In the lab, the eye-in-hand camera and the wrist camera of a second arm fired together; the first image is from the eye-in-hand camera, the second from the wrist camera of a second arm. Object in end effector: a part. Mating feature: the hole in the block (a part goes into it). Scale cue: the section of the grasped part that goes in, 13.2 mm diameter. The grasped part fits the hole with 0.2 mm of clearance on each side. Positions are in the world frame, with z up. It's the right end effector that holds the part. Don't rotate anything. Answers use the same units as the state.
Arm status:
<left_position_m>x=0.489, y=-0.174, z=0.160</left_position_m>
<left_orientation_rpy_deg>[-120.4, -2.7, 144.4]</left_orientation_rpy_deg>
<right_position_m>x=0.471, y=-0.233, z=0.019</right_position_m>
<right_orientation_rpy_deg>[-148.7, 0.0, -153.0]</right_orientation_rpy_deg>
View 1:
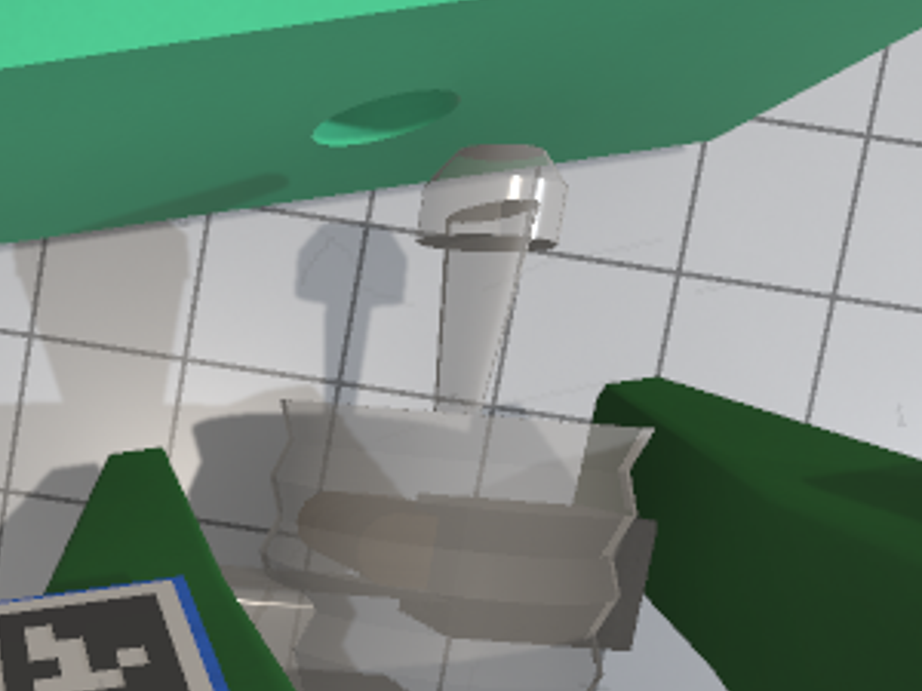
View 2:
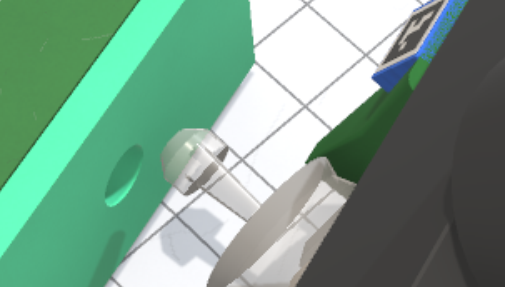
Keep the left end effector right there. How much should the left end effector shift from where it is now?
x=0.000, y=0.000, z=0.000
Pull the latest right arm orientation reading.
[-148.7, 0.0, -153.0]
